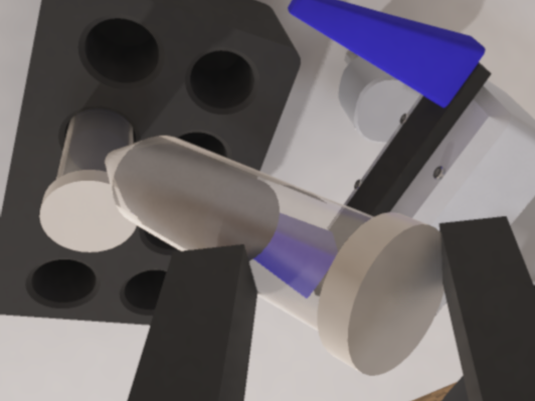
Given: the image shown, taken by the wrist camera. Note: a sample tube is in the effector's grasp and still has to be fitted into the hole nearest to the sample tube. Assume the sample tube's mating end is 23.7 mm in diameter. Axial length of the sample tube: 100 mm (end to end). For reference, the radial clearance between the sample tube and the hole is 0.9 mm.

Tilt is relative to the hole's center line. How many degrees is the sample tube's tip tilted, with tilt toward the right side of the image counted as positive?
-28°
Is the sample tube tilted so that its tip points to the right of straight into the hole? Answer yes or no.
no
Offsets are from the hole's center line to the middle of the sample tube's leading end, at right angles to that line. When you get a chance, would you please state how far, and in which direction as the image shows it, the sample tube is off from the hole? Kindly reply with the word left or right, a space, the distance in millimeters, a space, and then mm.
right 0.8 mm
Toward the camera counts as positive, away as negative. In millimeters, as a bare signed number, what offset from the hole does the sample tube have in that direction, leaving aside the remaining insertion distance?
-1.1
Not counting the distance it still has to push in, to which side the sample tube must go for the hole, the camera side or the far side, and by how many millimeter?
To the camera side, 1.1 mm.
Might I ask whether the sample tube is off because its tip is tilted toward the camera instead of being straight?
No
